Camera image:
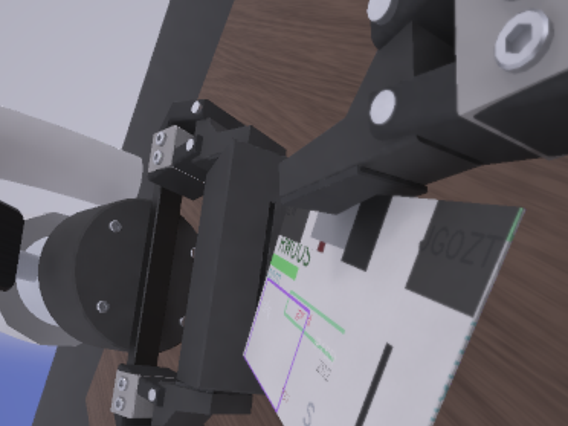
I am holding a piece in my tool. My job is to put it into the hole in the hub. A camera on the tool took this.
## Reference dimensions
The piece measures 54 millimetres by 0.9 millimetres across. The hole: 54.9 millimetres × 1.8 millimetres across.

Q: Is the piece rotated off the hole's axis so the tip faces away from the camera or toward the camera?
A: Away
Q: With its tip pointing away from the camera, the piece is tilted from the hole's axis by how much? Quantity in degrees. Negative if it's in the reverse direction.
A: 12
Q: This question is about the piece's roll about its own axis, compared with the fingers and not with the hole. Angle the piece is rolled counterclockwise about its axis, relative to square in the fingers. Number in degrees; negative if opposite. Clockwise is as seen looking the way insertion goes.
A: -14
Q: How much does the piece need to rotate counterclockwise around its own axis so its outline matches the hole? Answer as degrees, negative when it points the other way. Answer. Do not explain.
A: 3
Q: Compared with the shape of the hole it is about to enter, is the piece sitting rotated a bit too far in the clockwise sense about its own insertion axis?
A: Yes
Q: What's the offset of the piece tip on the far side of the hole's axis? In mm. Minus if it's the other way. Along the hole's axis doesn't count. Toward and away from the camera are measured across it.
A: -3
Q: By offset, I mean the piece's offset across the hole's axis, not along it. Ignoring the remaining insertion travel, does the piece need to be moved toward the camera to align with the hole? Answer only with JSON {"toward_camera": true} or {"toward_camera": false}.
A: {"toward_camera": false}
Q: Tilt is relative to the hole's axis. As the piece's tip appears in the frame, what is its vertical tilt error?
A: Tip tilted up
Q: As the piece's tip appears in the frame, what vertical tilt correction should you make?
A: Tip tilted down
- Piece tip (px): (268, 275)
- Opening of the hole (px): (262, 280)
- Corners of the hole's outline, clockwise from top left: (270, 202), (275, 204), (254, 358), (249, 357)
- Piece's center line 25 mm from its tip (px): (294, 295)
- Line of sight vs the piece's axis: 20°
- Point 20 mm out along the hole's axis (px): (286, 272)
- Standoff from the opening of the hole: 14 mm
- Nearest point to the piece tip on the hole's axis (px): (278, 274)
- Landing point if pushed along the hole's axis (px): (252, 280)
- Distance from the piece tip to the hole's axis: 3 mm
